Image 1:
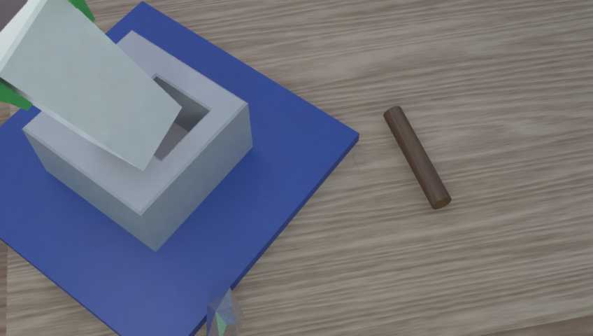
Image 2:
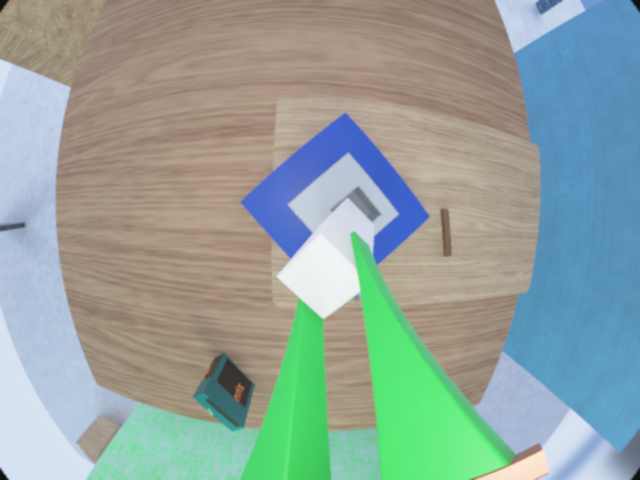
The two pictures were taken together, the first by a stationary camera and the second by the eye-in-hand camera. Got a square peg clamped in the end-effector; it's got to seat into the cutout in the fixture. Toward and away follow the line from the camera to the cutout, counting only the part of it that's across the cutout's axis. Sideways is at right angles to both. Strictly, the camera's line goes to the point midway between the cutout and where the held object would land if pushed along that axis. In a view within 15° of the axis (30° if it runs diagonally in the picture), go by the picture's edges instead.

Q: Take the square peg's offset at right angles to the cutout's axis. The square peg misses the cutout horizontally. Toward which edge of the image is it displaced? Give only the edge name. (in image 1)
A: left
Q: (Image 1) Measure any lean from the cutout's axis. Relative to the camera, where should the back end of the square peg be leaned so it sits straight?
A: Away from the camera
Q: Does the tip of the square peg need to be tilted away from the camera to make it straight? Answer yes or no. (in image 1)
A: no
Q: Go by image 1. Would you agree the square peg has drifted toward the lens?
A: Yes
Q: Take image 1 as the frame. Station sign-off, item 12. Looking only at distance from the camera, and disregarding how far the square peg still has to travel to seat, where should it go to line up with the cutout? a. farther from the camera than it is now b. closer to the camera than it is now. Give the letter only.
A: a
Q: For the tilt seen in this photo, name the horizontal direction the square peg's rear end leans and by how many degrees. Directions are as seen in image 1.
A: Left, 16.9°
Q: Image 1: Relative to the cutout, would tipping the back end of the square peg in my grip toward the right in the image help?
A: Yes
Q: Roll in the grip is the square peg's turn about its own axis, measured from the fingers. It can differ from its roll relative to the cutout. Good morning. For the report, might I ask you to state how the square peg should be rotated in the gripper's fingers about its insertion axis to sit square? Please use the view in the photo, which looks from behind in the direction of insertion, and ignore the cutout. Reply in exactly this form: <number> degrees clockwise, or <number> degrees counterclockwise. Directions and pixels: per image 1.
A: 5.0 degrees clockwise
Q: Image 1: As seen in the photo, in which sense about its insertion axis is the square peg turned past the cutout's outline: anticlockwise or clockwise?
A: anticlockwise
